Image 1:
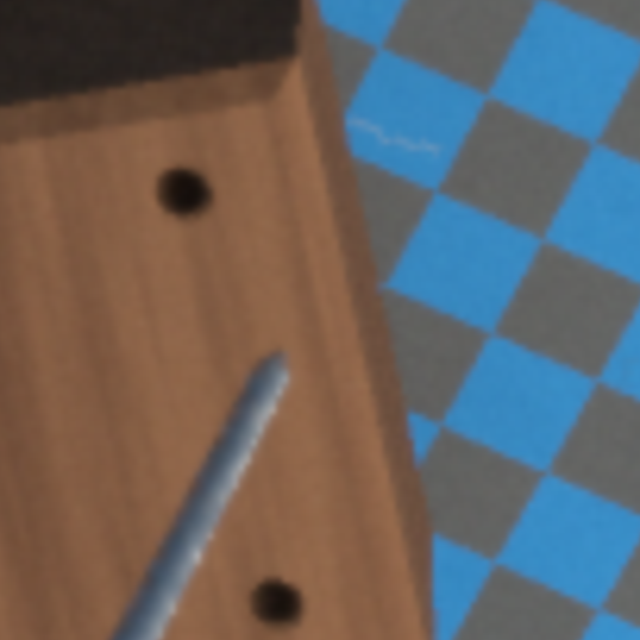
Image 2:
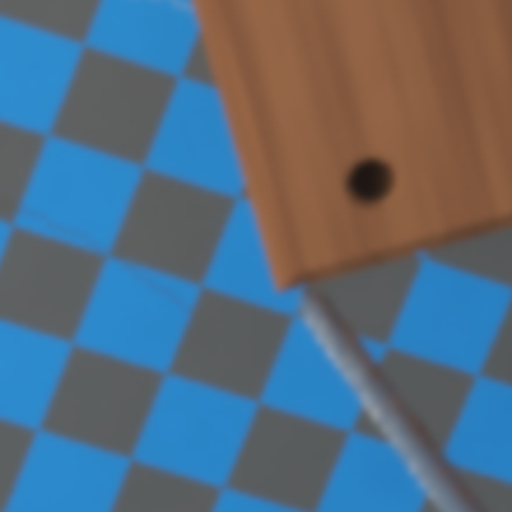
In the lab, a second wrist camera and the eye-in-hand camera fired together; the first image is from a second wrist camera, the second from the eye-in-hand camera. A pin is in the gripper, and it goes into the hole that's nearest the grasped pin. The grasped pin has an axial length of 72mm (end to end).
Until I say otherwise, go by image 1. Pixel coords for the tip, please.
(281, 352)
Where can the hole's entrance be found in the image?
(180, 194)
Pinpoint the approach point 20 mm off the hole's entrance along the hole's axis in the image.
(164, 325)
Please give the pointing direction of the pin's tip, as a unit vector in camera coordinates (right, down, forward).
[0.39, -0.29, 0.87]
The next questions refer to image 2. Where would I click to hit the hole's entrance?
(373, 182)
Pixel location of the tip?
(303, 290)
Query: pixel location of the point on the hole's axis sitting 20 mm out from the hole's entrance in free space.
(406, 298)
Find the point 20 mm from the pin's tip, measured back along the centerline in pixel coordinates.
(394, 416)
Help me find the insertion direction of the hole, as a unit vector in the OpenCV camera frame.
[-0.10, -0.26, 0.96]
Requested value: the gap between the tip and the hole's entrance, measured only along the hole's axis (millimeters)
20.2
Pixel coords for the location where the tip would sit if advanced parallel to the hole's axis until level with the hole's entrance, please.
(278, 173)
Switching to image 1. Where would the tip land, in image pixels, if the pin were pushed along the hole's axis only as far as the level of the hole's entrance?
(288, 216)
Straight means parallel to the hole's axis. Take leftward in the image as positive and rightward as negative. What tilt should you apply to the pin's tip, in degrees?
11°
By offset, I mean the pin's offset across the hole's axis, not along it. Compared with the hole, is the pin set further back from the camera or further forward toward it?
Further back
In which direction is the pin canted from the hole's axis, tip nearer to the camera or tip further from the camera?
nearer
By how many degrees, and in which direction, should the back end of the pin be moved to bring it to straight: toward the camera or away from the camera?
2°, toward the camera
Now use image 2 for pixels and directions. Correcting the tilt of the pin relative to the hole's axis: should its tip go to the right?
yes
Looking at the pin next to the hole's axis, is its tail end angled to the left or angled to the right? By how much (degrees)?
11° right
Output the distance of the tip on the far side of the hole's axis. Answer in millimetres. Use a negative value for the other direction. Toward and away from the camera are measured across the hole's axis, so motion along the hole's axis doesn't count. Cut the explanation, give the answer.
-2.5
